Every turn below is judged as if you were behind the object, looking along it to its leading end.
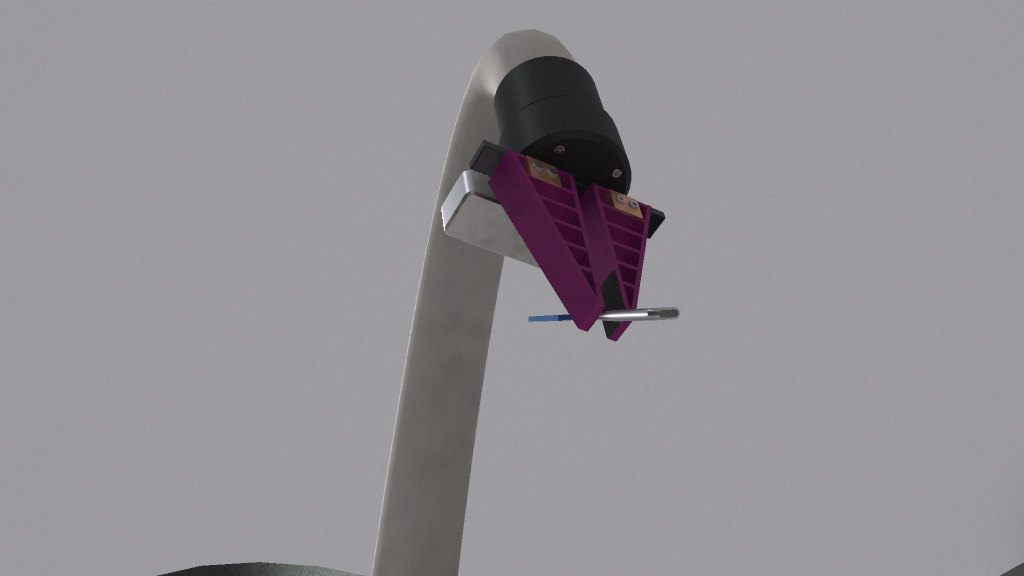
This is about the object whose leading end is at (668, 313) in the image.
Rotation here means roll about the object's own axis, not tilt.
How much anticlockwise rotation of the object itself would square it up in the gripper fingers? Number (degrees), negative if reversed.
20.0

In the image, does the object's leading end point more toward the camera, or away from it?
Toward

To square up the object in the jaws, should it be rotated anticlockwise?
Yes
